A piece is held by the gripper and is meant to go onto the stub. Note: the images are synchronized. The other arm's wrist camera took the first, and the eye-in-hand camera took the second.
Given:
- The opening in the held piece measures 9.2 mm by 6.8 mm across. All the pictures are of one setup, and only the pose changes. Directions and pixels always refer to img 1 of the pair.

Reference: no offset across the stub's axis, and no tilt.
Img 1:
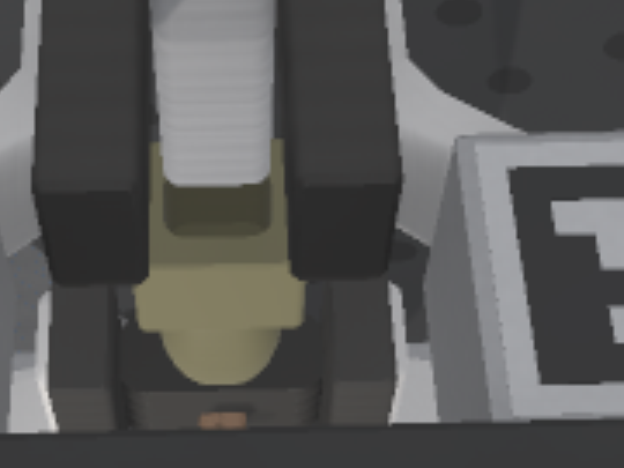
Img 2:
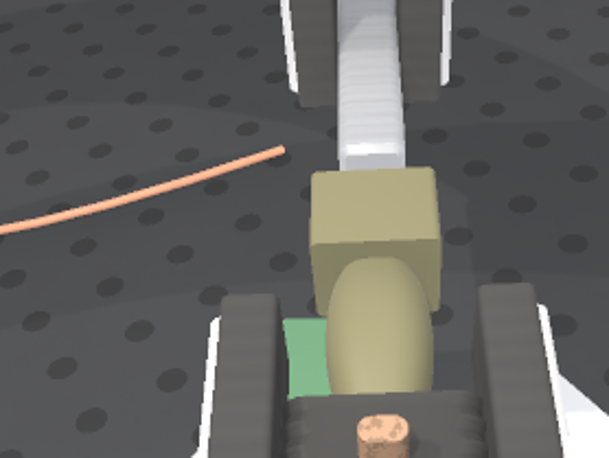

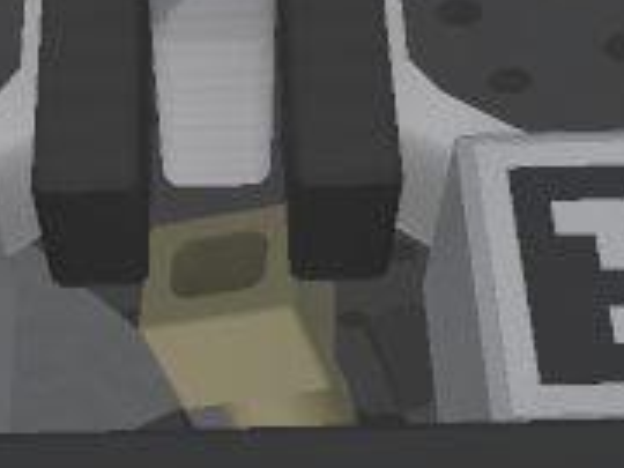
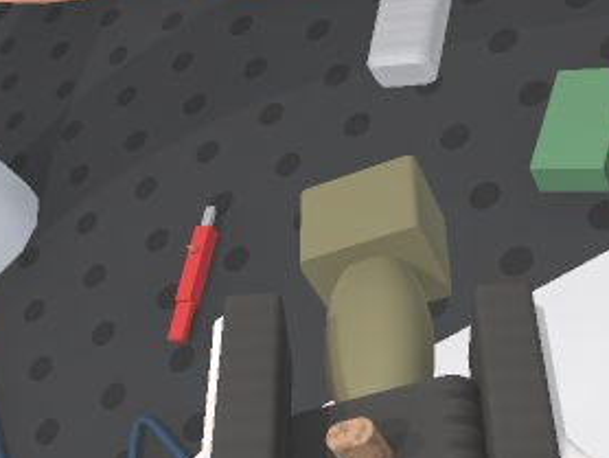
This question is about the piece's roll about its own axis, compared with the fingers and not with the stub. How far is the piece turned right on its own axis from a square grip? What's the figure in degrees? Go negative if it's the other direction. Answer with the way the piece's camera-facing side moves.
-20

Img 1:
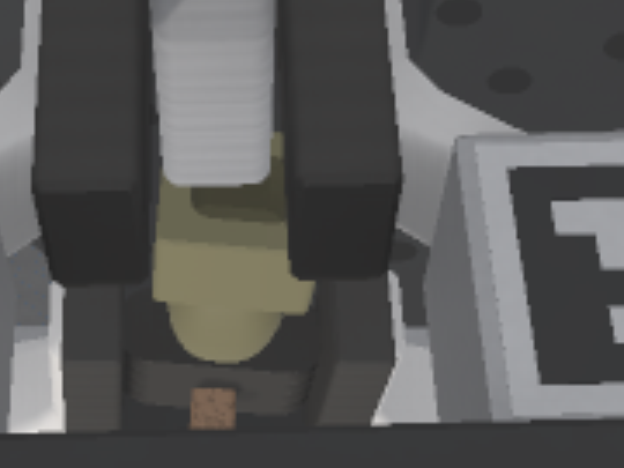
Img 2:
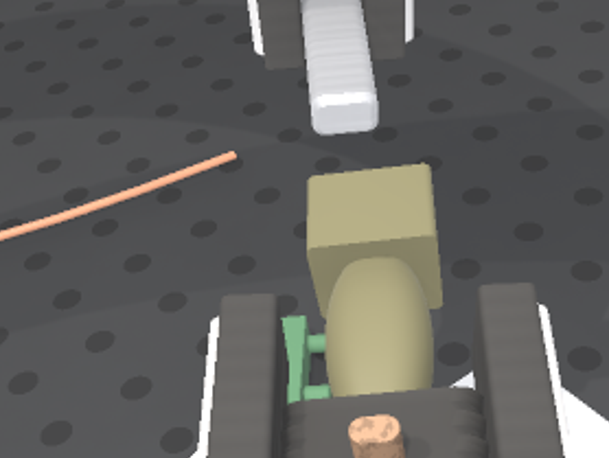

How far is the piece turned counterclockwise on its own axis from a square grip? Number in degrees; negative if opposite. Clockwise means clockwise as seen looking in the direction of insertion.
5

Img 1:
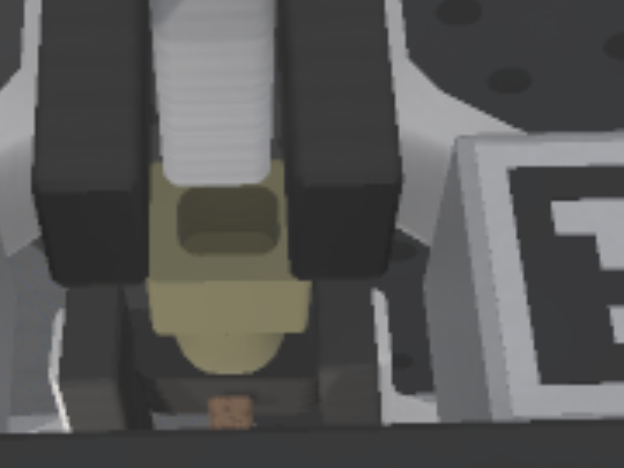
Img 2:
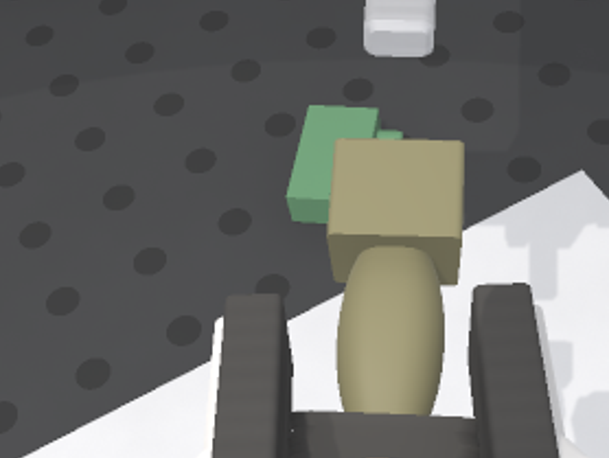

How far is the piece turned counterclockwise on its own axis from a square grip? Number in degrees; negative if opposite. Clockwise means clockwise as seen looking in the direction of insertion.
1

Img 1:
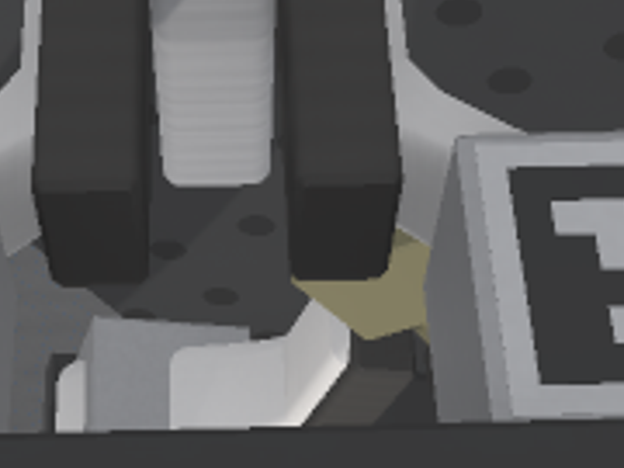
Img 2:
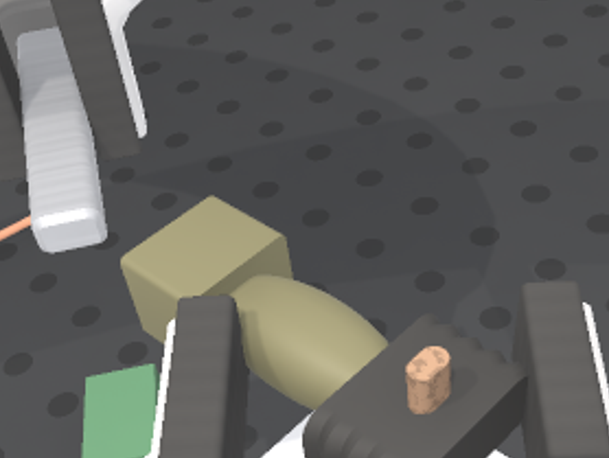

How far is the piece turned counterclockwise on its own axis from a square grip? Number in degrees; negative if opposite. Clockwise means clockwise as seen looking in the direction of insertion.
3

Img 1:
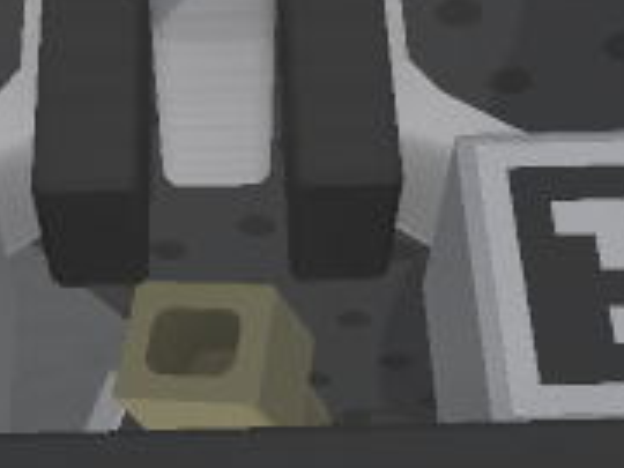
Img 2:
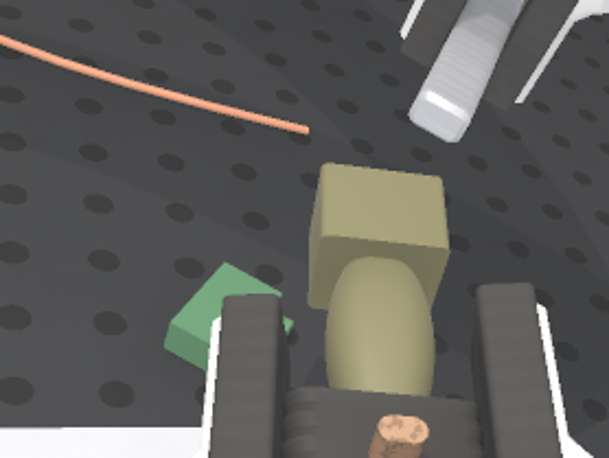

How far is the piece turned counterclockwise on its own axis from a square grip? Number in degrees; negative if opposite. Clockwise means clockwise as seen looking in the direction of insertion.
-12
